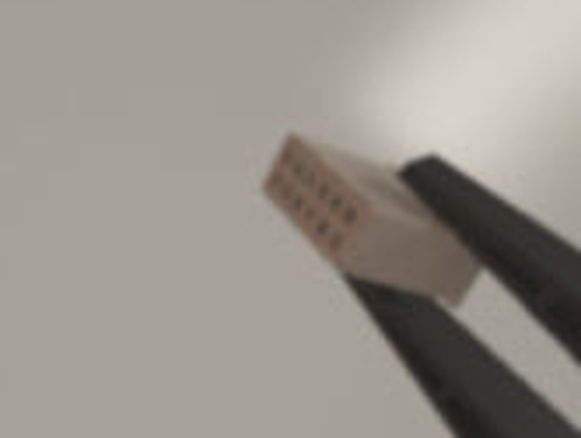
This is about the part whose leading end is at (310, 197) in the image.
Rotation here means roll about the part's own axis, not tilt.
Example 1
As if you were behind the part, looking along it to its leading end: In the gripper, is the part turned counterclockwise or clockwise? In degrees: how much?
16.8° clockwise
